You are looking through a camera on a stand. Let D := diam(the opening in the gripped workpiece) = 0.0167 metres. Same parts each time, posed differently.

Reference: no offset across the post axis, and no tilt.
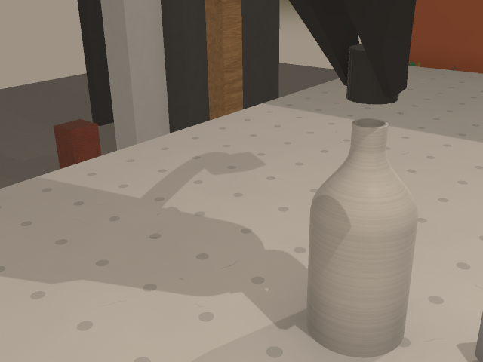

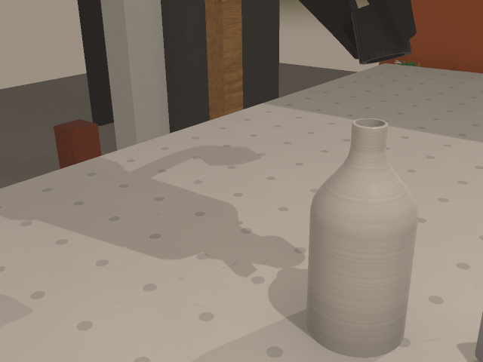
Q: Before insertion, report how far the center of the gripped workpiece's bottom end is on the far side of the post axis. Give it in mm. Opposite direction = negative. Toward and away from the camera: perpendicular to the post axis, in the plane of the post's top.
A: 5
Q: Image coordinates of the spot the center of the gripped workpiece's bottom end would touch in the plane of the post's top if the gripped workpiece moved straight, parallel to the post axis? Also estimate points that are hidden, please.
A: [380, 120]

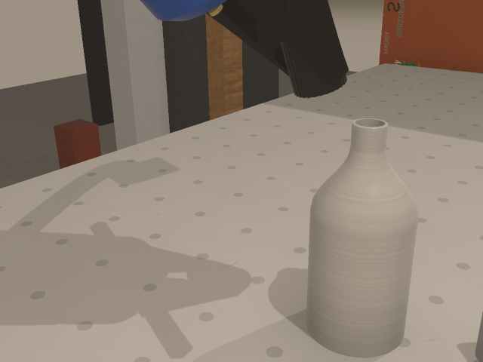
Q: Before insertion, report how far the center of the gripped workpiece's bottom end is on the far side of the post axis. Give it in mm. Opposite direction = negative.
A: -16
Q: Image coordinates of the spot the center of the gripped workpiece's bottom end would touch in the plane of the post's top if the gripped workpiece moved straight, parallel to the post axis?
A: [318, 131]

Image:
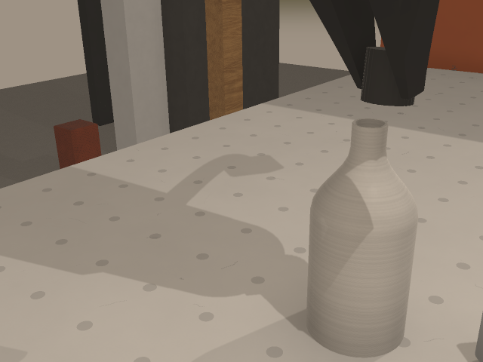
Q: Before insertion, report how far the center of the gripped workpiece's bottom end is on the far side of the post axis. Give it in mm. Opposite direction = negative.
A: -5
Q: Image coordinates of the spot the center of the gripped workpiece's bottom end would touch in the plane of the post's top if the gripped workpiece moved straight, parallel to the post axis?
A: [384, 126]

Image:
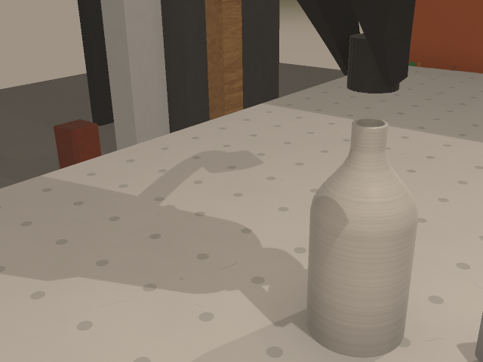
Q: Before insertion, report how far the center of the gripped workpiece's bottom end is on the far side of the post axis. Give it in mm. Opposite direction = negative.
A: 0
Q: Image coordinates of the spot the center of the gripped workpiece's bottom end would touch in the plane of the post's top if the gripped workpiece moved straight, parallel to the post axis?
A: [369, 122]

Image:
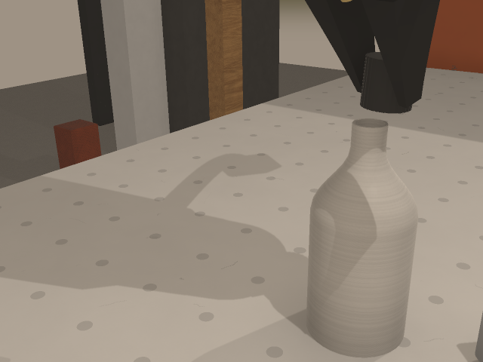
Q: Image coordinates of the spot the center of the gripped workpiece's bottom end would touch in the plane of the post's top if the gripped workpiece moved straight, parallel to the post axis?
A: [384, 122]

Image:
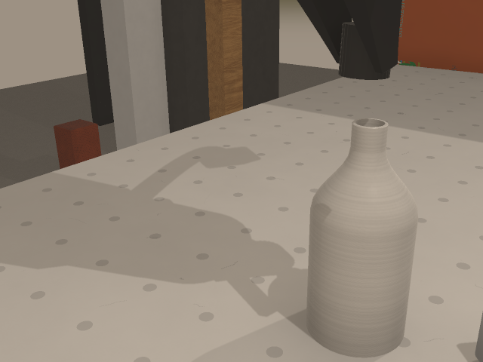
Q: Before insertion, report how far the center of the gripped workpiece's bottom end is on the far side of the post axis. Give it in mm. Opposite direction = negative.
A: 4
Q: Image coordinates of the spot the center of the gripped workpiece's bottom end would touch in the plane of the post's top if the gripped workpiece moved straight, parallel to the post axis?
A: [360, 119]

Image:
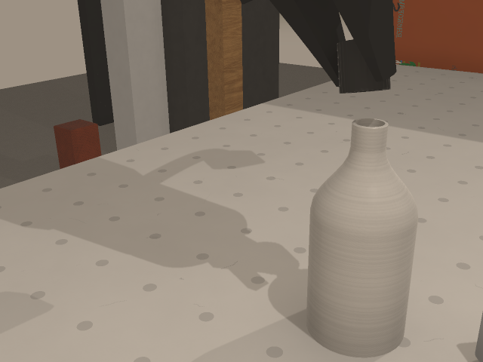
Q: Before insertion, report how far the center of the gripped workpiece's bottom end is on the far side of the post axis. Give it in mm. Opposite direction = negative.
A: 4
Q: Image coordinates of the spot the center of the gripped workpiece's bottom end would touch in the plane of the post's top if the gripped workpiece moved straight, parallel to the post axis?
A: [362, 120]
